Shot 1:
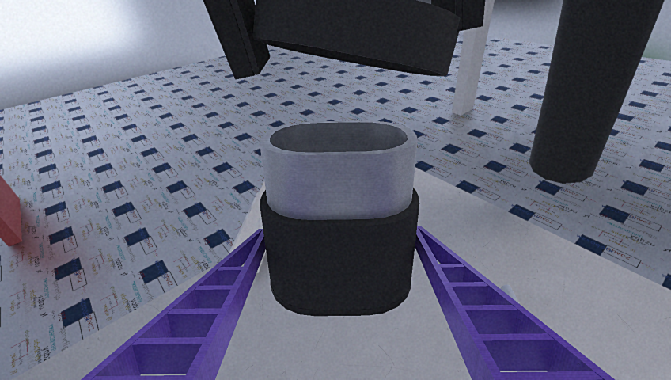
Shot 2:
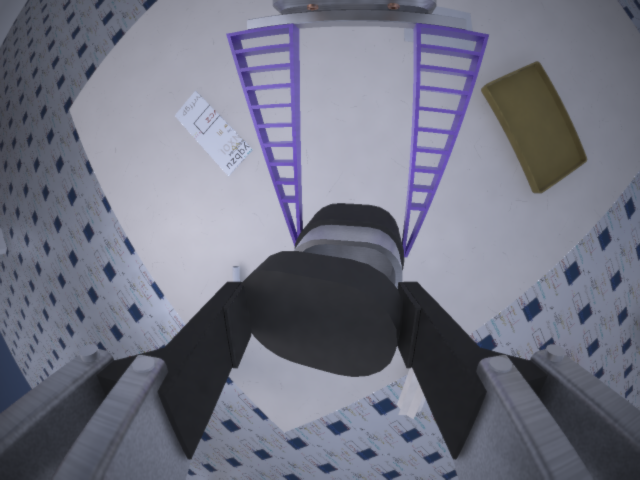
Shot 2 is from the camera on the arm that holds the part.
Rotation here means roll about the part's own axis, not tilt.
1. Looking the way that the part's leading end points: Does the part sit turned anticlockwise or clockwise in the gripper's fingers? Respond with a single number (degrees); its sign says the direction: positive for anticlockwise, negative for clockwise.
3
